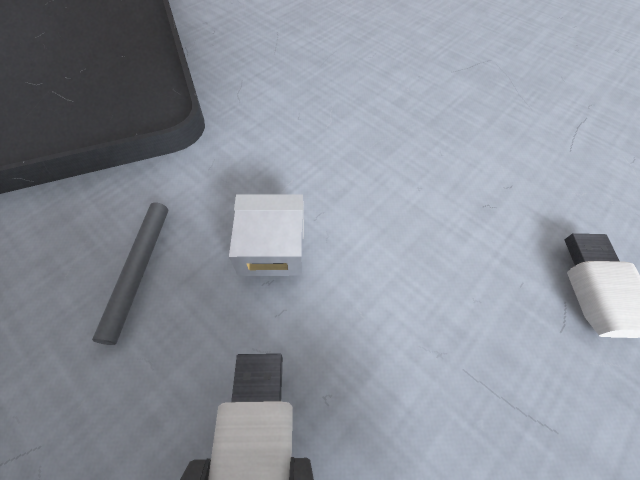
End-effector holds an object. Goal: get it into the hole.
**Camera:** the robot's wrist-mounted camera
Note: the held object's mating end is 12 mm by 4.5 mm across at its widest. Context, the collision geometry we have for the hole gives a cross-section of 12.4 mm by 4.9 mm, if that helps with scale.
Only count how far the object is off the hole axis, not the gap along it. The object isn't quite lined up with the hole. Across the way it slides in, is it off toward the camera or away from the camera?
away
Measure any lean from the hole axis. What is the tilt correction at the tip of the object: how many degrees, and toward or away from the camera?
3.5° toward the camera
